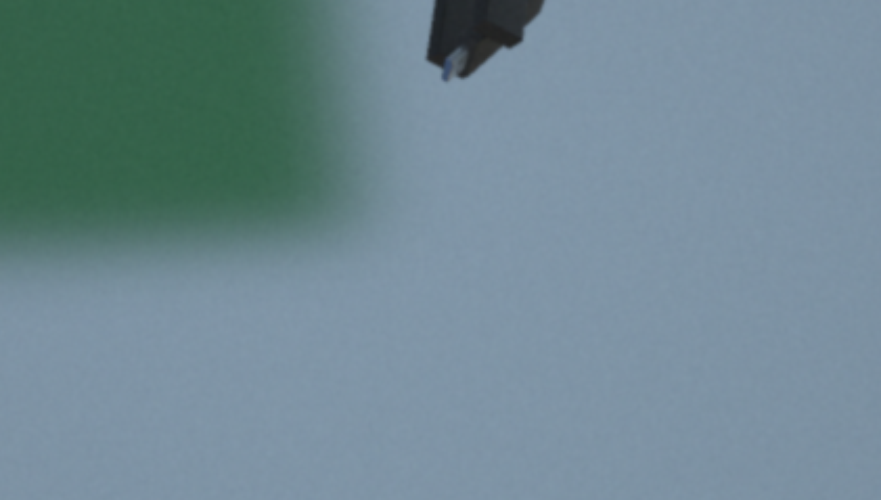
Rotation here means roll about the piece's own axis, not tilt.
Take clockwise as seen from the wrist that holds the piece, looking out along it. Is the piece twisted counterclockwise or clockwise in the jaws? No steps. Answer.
clockwise
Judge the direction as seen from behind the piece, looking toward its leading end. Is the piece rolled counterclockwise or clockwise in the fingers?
clockwise
